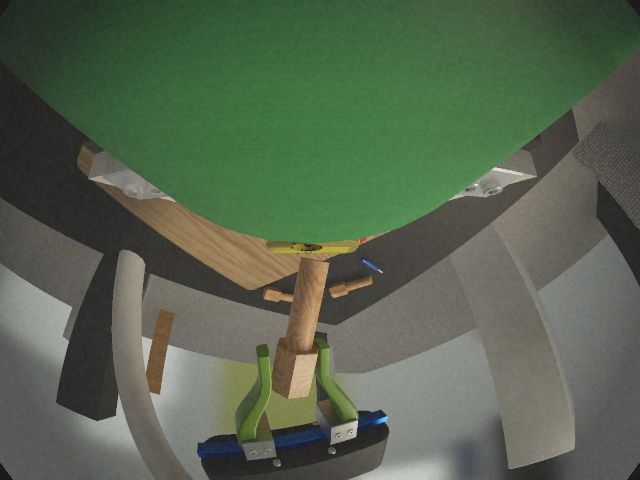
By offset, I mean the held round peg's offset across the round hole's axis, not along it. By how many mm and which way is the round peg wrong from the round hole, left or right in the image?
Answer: 4 mm right

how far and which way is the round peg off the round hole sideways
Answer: 4 mm right

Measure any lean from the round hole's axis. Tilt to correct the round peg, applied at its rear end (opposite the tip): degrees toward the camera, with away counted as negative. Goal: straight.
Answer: 13°

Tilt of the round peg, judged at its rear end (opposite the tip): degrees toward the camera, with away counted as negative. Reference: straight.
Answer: -13°

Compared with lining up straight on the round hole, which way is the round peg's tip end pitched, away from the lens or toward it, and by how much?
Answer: Toward the lens, 13°

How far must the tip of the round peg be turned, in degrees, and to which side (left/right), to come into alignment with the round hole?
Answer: 12 degrees, left

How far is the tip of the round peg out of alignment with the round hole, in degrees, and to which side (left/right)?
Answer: 12 degrees, right

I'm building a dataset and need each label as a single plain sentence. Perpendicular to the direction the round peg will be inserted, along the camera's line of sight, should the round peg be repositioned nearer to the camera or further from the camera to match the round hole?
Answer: It should be repositioned further from the camera.

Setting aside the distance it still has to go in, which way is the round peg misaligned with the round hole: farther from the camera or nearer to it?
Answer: Nearer
